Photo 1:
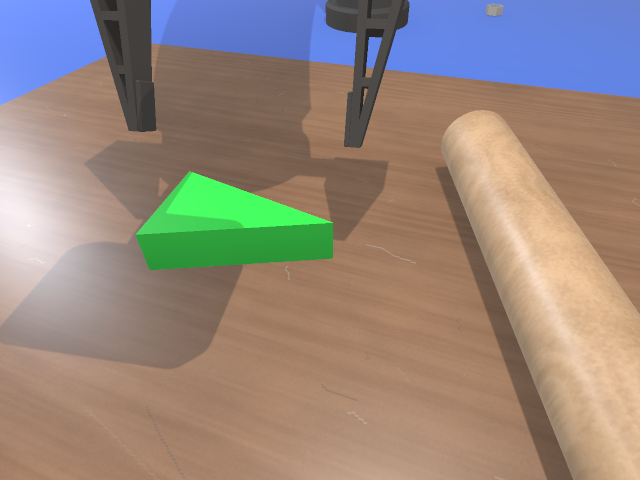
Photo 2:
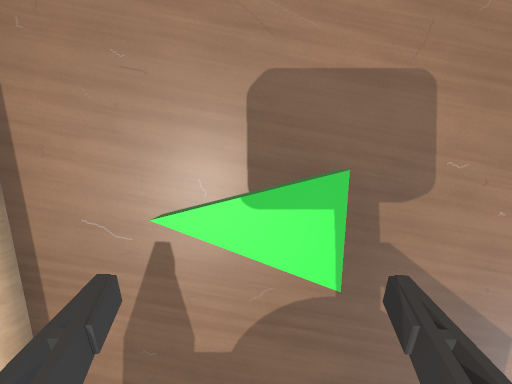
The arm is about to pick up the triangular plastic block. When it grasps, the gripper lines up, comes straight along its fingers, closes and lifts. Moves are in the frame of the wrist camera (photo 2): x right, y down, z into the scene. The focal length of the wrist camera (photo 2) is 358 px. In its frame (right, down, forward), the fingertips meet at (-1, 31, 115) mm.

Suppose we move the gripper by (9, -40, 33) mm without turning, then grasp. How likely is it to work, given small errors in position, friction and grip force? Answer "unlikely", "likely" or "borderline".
unlikely

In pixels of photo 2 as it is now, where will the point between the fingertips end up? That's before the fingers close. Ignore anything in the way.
(274, 168)

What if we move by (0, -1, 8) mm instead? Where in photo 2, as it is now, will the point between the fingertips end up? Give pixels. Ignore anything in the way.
(253, 280)

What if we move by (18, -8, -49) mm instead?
(349, 313)

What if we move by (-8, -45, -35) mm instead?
(214, 129)
